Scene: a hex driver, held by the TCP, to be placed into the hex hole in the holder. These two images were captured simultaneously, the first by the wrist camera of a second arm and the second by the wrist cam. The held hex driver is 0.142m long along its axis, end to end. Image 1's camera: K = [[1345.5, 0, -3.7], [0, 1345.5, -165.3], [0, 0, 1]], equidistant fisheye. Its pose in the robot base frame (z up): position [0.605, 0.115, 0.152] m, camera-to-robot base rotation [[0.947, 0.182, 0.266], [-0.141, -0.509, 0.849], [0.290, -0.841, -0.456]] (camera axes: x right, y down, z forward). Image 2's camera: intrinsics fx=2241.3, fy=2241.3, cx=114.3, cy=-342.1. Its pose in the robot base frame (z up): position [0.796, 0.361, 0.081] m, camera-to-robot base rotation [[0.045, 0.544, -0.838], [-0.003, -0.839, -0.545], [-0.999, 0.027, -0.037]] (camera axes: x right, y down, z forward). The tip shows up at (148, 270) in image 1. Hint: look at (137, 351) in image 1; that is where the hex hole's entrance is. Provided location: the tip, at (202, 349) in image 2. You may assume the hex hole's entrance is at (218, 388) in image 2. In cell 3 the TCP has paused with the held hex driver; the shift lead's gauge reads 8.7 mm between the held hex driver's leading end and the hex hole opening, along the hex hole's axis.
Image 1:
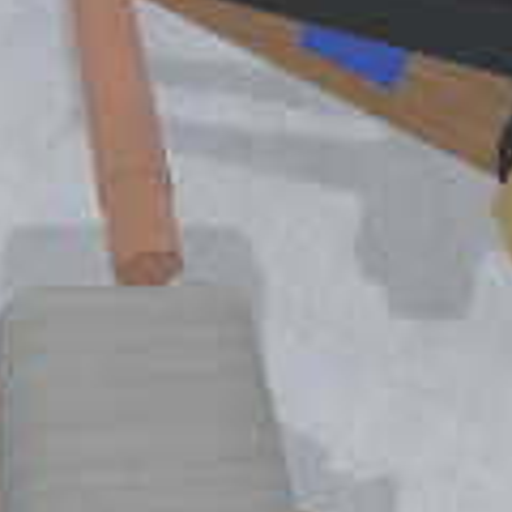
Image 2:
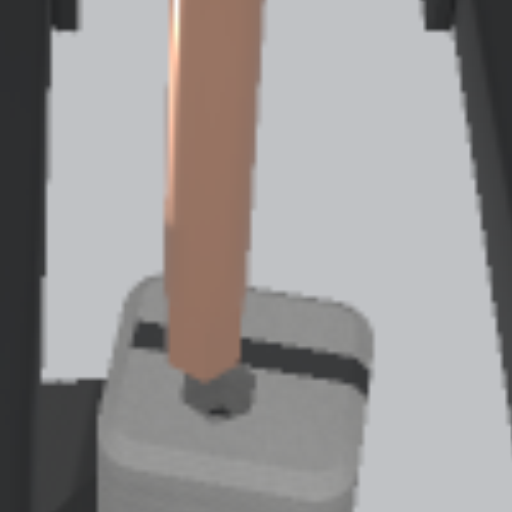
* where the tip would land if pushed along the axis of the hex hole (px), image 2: (200, 403)
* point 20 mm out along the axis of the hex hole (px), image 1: (113, 197)
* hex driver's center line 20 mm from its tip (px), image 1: (124, 129)
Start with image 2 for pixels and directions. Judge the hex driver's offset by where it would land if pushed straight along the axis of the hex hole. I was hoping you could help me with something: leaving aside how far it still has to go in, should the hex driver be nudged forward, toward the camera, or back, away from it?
back
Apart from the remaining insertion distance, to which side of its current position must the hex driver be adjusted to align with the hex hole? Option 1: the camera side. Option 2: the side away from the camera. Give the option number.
2
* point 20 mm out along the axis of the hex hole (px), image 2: (225, 259)
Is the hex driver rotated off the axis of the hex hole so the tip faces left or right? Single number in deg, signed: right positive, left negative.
0.0
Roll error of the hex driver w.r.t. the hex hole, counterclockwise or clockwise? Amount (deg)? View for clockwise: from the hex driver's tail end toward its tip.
counterclockwise, 11.2°
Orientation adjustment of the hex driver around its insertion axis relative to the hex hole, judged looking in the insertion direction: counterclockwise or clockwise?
clockwise
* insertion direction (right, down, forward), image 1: [0.04, 0.49, -0.87]
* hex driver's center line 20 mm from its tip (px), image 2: (208, 214)
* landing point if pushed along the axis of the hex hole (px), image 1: (160, 340)
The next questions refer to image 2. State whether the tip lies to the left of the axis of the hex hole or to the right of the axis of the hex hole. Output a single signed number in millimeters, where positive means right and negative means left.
-1.7
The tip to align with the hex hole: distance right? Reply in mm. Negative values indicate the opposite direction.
1.7
